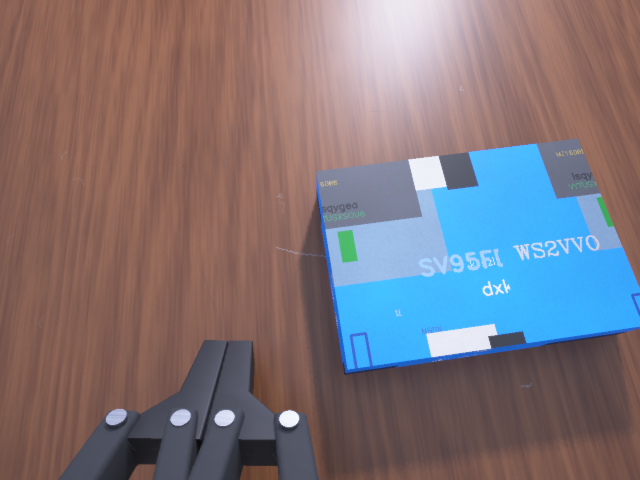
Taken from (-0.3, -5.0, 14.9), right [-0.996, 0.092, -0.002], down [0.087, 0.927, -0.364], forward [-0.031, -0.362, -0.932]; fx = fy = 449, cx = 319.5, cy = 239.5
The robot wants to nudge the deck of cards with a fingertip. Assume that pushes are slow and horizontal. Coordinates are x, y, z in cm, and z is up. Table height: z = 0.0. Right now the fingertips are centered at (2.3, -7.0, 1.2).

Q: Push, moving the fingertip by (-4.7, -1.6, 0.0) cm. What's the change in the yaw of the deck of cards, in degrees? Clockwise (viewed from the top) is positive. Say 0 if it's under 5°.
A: 0

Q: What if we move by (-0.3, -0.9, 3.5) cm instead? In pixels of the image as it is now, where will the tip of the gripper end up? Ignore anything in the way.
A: (211, 293)

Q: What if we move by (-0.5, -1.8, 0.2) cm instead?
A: (243, 290)

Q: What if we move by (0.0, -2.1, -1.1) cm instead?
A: (234, 293)

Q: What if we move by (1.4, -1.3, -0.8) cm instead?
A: (190, 318)
